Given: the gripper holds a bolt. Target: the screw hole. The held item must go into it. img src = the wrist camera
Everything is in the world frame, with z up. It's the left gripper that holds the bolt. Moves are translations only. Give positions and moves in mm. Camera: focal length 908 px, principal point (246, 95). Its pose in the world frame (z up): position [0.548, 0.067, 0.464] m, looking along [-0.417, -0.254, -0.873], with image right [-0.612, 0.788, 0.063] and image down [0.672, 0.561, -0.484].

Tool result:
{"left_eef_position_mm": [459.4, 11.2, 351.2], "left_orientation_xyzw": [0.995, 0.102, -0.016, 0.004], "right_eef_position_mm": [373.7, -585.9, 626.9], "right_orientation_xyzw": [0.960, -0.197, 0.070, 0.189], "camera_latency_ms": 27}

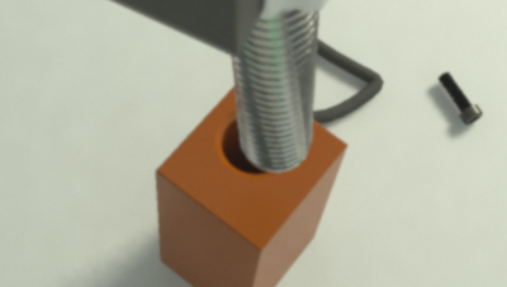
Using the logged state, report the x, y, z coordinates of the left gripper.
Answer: [459.4, 11.2, 351.2]
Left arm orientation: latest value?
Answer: [0.995, 0.102, -0.016, 0.004]
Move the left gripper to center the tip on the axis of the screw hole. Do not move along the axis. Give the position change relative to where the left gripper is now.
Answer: [-9.6, -11.9, 0.0]
